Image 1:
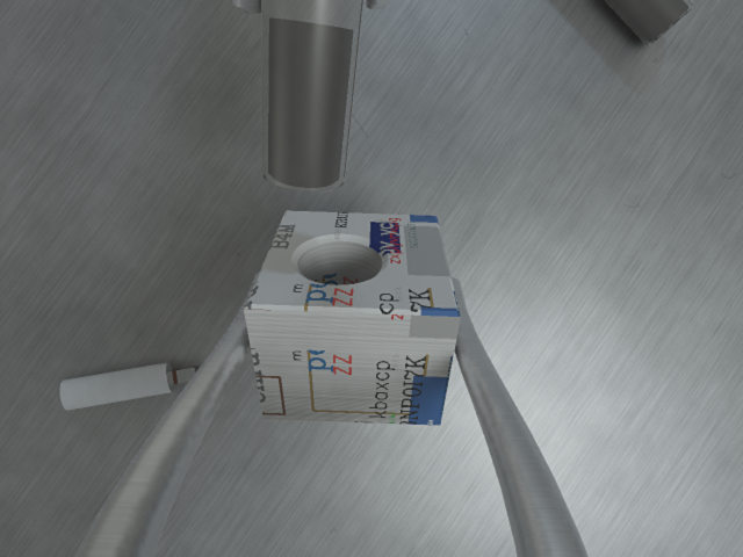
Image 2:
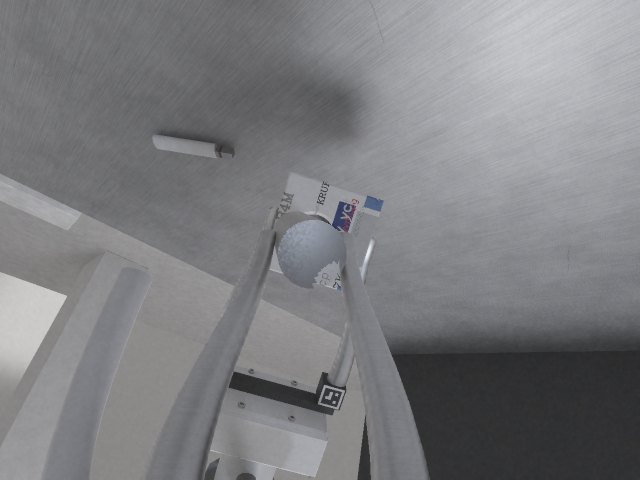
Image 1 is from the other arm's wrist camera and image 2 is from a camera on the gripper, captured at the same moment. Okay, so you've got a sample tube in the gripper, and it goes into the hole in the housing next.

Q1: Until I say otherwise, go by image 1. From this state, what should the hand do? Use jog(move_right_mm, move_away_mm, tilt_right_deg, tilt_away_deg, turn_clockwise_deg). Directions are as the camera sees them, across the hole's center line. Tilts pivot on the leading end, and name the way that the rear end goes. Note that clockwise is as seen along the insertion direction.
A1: jog(10.3, -3.6, -6, -2, 0)
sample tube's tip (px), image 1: (303, 179)
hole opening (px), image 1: (340, 257)
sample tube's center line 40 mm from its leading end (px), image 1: (311, 25)
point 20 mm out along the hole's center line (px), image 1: (339, 200)
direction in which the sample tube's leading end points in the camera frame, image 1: [-0.13, 0.85, 0.52]
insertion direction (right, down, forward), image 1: [-0.02, 0.83, 0.56]
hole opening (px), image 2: (312, 237)
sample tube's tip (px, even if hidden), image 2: (295, 233)
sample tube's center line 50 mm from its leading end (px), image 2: (305, 246)
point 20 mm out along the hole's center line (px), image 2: (312, 241)
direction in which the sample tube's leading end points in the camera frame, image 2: [-0.14, -0.12, 0.98]
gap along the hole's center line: 26 mm
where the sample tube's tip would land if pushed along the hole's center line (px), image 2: (296, 228)
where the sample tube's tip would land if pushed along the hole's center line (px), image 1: (308, 252)
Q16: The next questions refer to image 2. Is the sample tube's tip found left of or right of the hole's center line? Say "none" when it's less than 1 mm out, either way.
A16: left
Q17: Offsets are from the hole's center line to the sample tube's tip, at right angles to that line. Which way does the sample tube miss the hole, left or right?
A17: left
